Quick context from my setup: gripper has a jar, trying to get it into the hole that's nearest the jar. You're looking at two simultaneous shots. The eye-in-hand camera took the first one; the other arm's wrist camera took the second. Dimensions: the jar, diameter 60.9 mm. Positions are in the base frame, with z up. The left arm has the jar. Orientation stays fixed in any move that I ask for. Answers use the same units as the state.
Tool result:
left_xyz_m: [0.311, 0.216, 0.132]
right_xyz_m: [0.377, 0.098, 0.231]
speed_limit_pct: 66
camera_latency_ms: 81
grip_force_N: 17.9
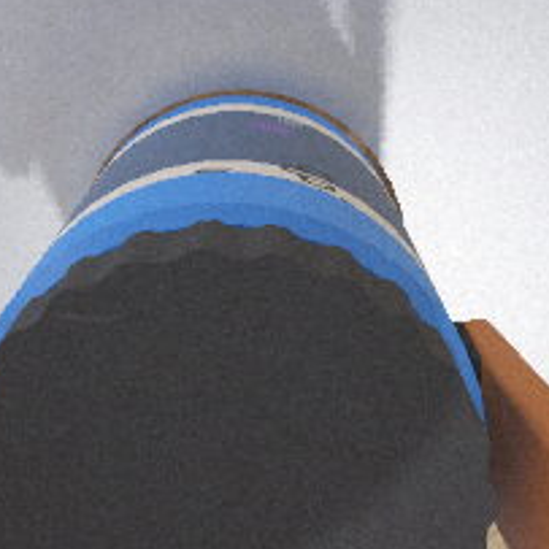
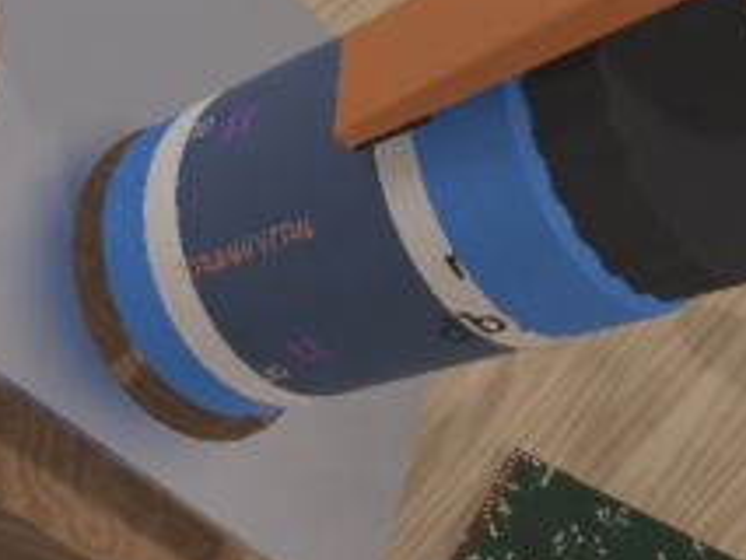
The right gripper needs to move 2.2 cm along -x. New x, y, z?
[0.355, 0.098, 0.231]

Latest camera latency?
81 ms
